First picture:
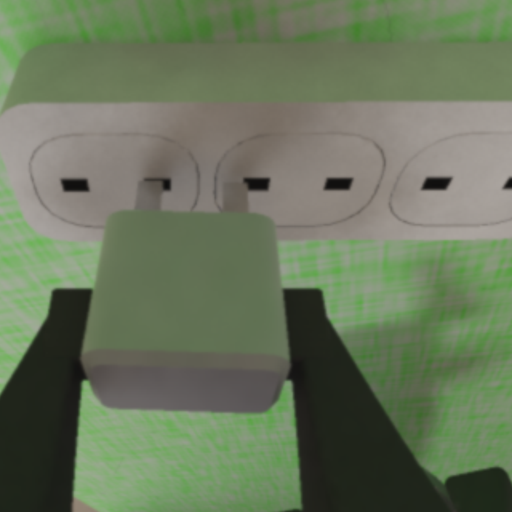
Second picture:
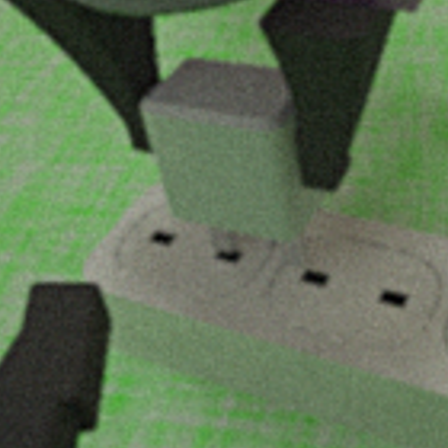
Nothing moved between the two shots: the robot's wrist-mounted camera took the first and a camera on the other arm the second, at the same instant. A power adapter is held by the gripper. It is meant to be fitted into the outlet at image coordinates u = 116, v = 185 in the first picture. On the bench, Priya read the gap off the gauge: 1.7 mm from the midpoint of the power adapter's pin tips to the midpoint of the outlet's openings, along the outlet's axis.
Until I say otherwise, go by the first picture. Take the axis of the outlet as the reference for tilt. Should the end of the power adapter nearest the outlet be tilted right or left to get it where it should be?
left
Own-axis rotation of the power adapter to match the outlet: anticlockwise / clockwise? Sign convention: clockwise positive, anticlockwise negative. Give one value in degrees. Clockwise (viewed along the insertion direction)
0
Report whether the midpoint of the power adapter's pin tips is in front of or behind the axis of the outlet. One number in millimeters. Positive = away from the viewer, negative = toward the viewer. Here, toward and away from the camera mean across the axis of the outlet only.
-3.1
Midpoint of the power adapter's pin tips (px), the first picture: (192, 185)
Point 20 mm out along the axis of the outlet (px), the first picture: (109, 244)
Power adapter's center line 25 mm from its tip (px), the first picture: (189, 263)
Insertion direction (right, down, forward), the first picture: [-0.01, -0.75, 0.66]
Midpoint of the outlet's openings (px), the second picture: (195, 246)
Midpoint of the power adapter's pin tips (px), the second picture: (260, 255)
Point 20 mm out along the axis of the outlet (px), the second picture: (183, 192)
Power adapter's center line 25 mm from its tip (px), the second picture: (246, 184)
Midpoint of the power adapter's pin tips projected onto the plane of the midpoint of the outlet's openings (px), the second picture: (261, 259)
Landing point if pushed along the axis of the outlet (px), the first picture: (192, 180)
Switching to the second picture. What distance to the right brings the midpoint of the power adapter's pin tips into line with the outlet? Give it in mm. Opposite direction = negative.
-17.5
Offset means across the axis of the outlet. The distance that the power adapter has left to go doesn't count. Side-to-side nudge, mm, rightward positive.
-17.5 mm
